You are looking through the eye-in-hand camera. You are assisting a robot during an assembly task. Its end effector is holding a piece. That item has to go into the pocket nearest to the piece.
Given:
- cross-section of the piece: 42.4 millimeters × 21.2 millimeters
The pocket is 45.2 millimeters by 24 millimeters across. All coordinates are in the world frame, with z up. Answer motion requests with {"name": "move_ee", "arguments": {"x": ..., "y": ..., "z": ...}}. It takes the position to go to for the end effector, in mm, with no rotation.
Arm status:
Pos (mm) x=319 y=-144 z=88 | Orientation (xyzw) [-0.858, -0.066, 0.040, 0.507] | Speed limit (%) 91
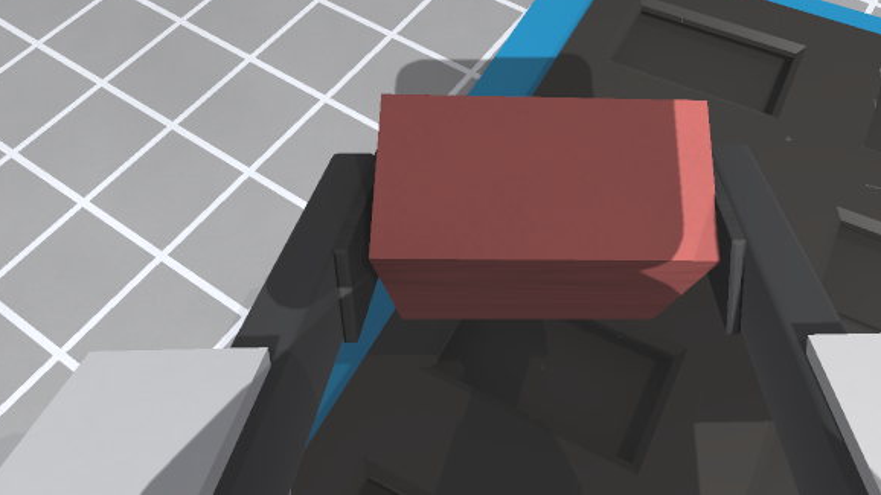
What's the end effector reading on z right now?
88
